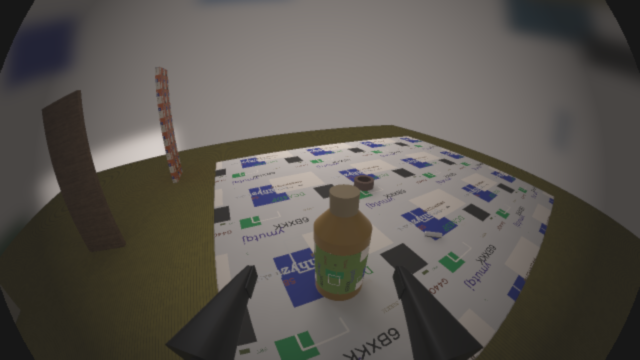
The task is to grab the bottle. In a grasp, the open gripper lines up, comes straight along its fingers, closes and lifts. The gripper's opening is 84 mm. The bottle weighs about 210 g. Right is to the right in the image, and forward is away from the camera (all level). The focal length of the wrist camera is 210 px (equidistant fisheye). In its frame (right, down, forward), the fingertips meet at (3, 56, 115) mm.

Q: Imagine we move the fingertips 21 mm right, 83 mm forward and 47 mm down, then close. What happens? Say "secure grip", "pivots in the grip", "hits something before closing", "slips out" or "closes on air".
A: secure grip
